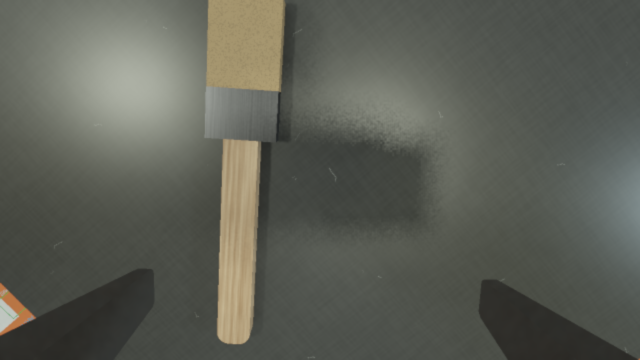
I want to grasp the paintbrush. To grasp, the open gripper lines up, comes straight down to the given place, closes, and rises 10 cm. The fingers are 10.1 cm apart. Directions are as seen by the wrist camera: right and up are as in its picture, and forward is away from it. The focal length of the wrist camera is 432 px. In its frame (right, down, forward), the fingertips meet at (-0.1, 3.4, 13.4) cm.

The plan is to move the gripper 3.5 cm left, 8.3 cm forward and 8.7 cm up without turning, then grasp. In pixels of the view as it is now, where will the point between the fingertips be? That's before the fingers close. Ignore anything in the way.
(249, 74)

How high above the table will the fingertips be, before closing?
1.3 cm

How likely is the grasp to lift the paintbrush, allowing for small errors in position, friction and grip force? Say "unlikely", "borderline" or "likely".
borderline
